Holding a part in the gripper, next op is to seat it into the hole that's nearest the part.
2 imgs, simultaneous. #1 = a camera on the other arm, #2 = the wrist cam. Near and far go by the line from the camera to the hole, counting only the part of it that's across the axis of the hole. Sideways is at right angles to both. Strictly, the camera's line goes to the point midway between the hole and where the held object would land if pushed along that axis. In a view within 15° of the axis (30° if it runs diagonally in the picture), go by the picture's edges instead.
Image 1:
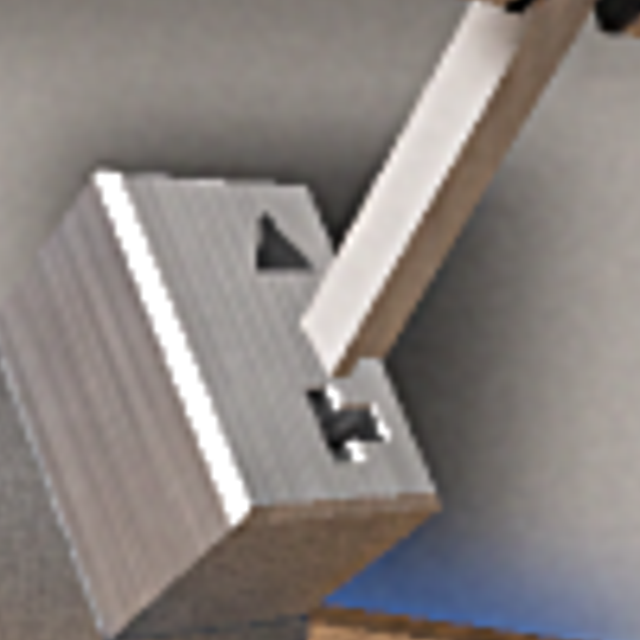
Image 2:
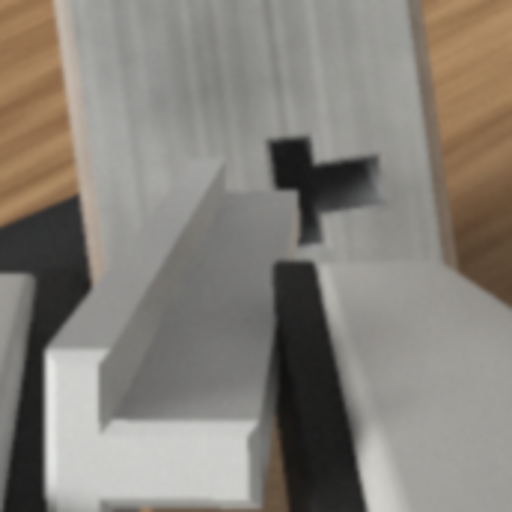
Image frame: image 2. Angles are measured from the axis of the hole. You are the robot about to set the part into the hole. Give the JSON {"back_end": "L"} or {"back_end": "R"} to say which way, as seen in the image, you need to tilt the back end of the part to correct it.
{"back_end": "R"}
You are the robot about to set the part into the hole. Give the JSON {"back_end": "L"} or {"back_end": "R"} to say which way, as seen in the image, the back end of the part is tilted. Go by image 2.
{"back_end": "L"}
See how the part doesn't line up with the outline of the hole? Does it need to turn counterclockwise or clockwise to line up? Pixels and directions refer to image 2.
counterclockwise
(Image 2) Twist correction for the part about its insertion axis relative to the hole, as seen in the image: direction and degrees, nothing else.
counterclockwise 6°
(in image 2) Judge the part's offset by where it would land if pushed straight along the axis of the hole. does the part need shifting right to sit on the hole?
yes
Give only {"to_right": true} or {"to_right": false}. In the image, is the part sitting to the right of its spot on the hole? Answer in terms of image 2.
{"to_right": false}
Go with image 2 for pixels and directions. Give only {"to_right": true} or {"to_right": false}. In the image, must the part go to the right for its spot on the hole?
{"to_right": true}
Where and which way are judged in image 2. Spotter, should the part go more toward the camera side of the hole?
No
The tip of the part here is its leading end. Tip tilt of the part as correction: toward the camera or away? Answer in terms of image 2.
As correction, the tip should be tilted 13° toward the camera.
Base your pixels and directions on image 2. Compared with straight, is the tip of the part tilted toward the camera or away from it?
The tip is tilted 13° away from the camera.
